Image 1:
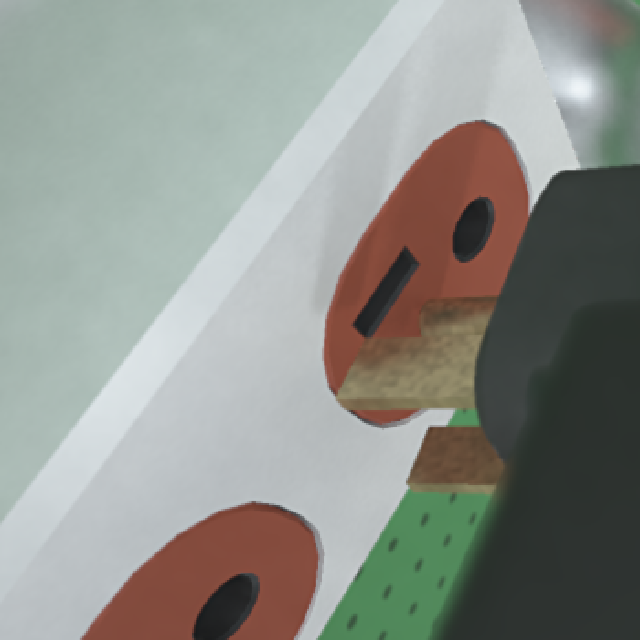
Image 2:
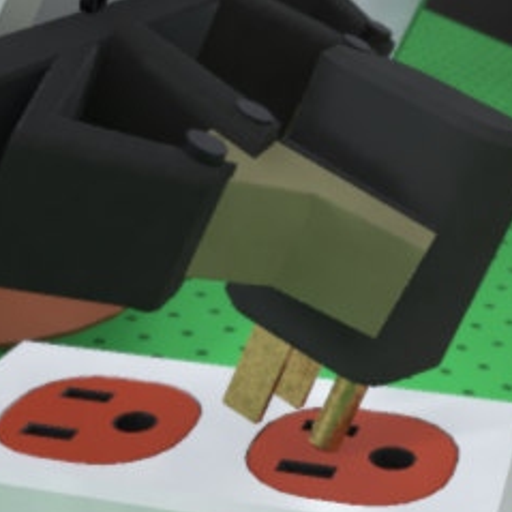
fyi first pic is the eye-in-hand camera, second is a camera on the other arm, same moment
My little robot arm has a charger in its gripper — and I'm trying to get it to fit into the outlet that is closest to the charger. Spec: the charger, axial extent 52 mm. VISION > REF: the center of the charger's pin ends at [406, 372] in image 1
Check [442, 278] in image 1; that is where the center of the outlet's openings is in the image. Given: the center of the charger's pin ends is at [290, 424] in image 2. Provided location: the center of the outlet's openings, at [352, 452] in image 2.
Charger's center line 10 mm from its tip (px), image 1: [507, 370]
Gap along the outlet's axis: 2.7 mm
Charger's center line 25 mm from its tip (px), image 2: [360, 273]
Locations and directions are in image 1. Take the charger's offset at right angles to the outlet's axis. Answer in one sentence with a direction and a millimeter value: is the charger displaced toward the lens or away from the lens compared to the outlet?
It is displaced 3.0 mm toward the lens.
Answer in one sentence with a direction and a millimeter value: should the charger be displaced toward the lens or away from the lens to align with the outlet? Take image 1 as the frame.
It should be displaced 3.0 mm away from the lens.
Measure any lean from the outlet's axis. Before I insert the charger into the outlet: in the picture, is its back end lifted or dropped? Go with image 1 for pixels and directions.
Lifted
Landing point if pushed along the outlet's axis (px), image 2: [290, 440]
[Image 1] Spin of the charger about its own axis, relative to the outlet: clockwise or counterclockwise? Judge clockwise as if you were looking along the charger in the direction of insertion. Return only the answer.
Clockwise
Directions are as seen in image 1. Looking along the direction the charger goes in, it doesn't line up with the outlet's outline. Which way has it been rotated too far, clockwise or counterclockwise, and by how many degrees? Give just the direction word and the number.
clockwise 15
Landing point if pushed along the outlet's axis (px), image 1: [383, 361]
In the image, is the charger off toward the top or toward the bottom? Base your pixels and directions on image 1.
Bottom
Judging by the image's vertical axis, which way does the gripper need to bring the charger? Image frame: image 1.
Up
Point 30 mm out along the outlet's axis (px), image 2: [356, 255]
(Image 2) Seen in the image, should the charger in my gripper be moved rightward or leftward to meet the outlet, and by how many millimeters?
Rightward, 9.1 mm
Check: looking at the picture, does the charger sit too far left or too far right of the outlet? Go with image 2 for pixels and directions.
Too far left
